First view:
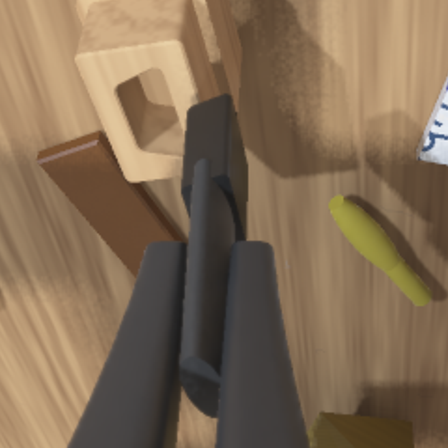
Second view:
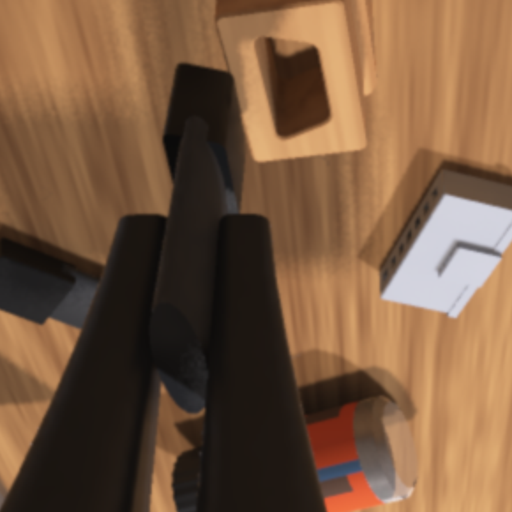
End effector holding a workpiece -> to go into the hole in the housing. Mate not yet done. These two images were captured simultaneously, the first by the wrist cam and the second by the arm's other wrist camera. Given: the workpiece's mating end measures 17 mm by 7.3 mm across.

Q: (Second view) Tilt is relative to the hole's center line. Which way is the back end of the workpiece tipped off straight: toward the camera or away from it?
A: The back end is tipped toward the camera.
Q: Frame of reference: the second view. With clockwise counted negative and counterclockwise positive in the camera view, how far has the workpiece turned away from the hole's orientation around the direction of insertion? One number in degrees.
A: -3.4°
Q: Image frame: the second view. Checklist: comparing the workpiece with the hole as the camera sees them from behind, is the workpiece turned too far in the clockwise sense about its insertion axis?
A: Yes
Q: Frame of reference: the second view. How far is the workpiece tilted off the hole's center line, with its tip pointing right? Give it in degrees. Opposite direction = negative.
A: 1.4
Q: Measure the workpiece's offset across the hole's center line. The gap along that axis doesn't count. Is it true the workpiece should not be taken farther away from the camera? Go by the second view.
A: Yes
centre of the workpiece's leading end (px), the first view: (217, 132)
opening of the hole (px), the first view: (151, 118)
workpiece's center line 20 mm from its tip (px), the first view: (212, 236)
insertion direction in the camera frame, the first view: [0.01, -0.77, 0.64]
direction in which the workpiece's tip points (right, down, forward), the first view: [-0.01, -0.84, 0.54]
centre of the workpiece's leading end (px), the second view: (213, 112)
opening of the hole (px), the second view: (294, 87)
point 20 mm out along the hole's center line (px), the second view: (293, 194)
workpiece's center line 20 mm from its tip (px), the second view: (200, 209)
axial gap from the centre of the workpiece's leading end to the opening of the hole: 4 mm
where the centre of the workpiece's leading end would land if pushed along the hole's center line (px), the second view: (215, 91)
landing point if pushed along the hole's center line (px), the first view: (219, 115)
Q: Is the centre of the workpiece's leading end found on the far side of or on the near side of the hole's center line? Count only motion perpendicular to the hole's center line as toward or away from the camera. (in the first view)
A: near side
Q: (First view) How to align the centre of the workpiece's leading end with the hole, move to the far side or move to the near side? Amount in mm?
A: 3 mm to the far side
